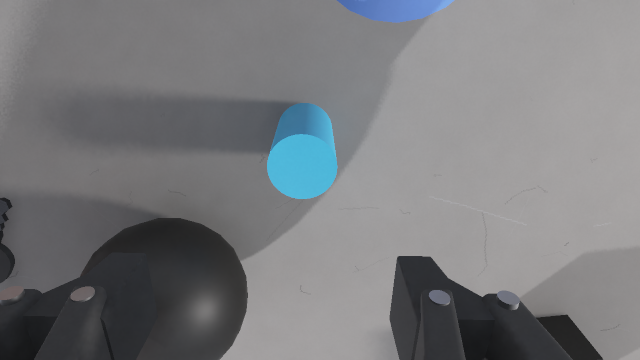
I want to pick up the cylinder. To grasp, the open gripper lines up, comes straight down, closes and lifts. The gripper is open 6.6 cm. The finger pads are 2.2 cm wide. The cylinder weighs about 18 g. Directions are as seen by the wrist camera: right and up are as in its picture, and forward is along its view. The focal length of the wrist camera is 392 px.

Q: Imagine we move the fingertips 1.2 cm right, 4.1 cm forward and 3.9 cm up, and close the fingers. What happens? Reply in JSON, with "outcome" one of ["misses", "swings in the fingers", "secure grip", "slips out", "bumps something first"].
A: {"outcome": "secure grip"}

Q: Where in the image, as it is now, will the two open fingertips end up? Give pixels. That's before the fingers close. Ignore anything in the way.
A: (231, 154) and (405, 157)

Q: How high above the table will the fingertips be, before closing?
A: 2.9 cm
